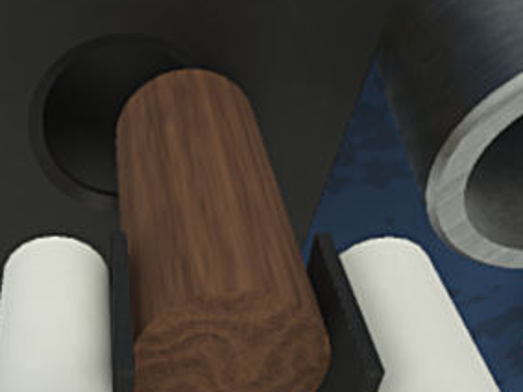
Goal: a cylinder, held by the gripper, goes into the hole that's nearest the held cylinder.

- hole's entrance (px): x=124, y=130
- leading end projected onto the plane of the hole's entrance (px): x=184, y=128
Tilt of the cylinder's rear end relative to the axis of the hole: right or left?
right
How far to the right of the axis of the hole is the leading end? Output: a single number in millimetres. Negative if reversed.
+8.3
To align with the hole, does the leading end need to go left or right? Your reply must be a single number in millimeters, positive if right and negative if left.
-8.3
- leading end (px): x=185, y=137
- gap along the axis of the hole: 2.5 mm
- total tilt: 2°
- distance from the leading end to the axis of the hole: 8.3 mm
